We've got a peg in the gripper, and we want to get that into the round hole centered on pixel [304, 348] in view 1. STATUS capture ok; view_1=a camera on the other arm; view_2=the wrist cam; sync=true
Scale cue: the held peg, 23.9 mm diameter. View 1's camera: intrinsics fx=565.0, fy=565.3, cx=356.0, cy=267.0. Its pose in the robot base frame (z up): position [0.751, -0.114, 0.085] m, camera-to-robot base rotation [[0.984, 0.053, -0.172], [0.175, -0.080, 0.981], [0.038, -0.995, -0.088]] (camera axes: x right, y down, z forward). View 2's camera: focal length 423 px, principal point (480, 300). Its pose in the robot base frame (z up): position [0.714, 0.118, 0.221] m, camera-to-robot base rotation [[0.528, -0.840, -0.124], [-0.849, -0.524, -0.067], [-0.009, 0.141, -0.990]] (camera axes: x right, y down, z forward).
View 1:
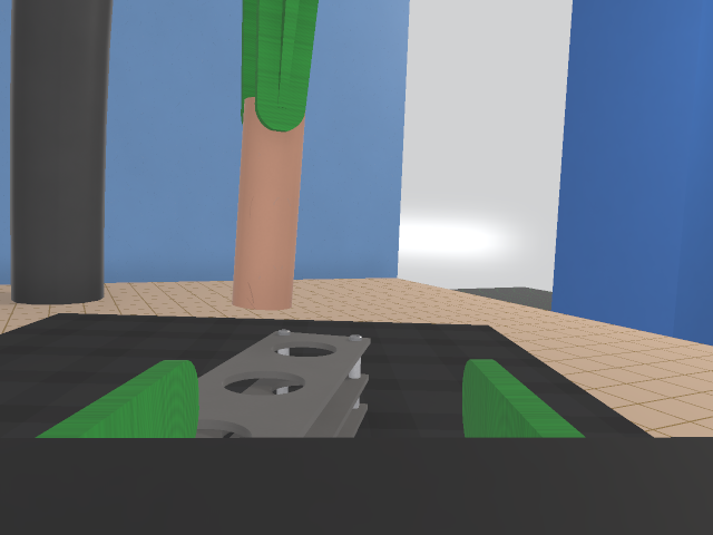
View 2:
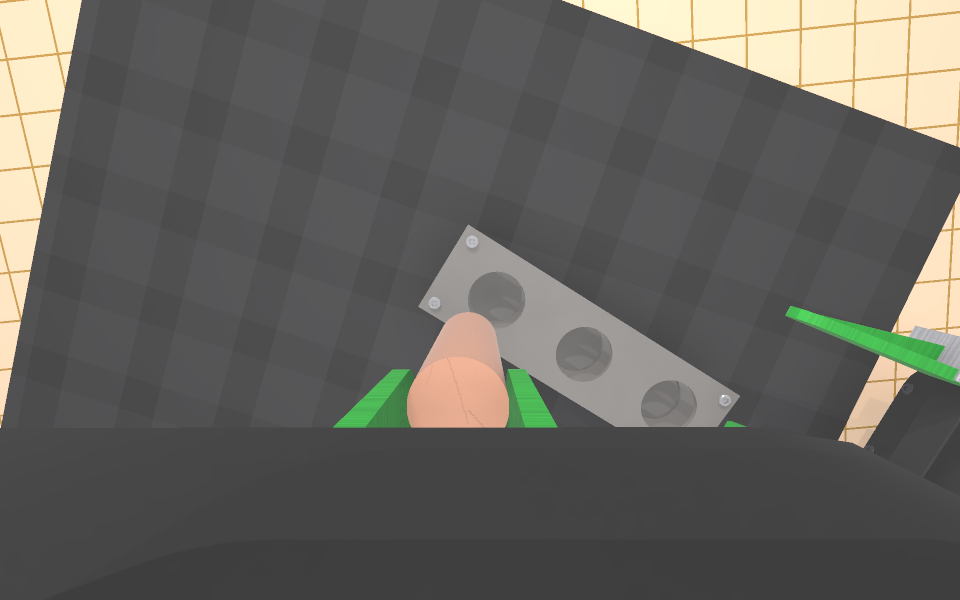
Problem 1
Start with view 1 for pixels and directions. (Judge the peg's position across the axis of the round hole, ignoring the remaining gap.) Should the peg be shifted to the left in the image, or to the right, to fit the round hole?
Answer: It should be shifted to the right.
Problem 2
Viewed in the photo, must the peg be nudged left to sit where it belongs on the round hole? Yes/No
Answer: No
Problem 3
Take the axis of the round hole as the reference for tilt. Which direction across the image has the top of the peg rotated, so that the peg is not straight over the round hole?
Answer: Right
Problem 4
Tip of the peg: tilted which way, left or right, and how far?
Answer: 2° to the left
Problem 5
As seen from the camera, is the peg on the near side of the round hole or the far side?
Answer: far
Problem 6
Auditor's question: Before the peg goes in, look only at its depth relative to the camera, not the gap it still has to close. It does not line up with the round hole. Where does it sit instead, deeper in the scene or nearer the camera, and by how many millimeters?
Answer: Deeper in the scene, 8.2 mm
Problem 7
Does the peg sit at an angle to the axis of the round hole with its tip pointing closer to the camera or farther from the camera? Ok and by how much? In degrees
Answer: 0°
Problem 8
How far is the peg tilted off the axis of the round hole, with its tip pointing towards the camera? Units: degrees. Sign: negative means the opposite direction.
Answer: 0
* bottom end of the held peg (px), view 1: (262, 305)
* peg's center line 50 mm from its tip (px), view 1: (270, 180)
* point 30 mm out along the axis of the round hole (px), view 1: (306, 273)
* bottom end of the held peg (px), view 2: (468, 340)
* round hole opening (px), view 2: (496, 300)
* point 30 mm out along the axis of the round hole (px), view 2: (498, 311)
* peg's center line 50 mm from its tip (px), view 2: (463, 372)
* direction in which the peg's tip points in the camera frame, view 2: [0.00, -0.10, 1.00]
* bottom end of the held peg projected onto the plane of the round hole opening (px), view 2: (469, 332)
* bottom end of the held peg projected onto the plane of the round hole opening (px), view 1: (261, 343)
